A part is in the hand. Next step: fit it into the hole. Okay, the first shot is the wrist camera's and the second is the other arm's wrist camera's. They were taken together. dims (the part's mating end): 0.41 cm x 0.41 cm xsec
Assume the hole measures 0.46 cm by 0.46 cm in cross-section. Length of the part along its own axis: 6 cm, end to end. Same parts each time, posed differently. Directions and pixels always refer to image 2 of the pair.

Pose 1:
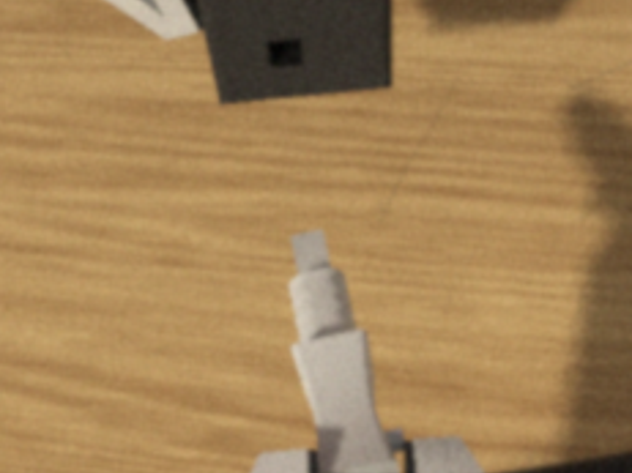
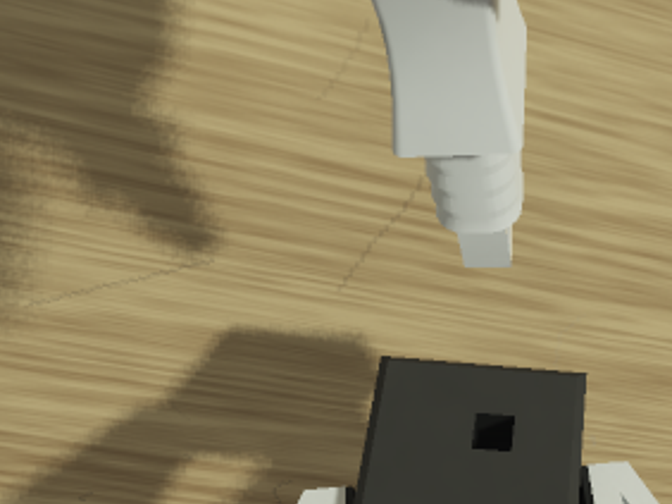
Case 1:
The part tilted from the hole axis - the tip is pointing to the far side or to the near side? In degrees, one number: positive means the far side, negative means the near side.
+0.7
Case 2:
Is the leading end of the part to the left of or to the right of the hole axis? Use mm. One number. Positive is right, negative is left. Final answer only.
+0.1
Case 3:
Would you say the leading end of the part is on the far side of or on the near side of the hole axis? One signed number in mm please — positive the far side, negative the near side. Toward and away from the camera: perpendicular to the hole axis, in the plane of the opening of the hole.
+3.6
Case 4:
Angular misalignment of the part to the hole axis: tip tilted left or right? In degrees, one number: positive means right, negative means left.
+4.9
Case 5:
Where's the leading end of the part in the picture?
(489, 249)
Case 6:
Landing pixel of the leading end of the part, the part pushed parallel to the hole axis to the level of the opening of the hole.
(493, 404)
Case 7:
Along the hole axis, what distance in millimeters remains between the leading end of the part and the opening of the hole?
29.7 mm

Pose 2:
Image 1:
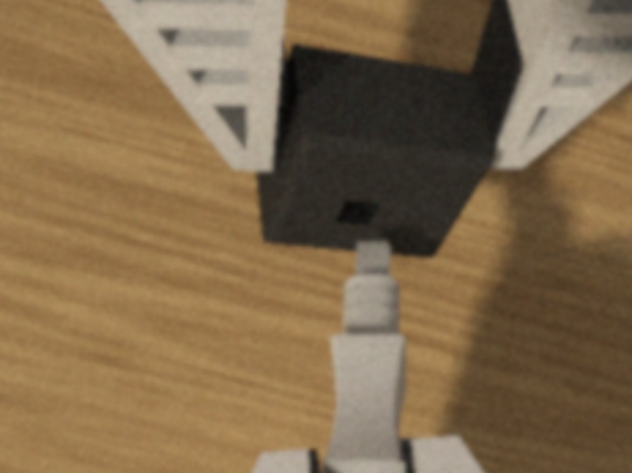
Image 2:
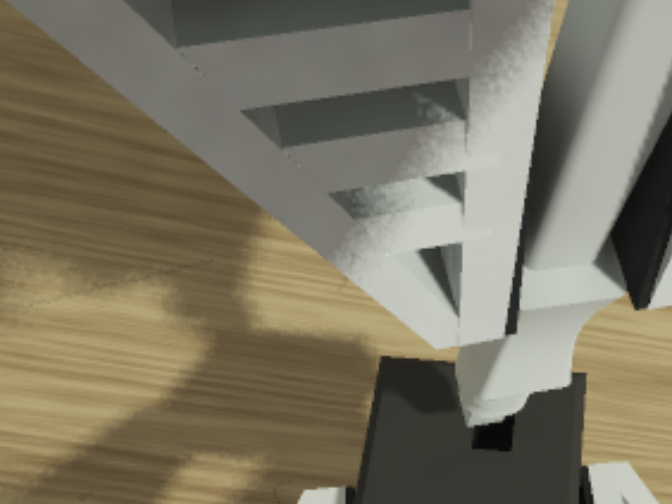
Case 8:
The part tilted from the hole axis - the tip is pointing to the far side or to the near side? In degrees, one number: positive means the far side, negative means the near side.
+5.5
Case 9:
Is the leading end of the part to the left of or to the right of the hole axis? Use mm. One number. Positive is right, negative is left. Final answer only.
-1.4
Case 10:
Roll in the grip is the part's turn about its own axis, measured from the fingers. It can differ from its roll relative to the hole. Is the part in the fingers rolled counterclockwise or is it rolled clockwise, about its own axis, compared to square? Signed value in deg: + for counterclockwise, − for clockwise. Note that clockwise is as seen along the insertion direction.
-0.2
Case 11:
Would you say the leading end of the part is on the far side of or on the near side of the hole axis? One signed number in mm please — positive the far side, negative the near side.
+0.1
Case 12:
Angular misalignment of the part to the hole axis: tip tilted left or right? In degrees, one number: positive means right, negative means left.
-9.9
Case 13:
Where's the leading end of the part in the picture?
(480, 407)
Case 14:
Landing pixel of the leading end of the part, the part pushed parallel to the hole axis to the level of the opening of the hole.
(481, 431)
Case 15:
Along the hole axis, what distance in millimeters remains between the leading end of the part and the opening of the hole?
6.2 mm
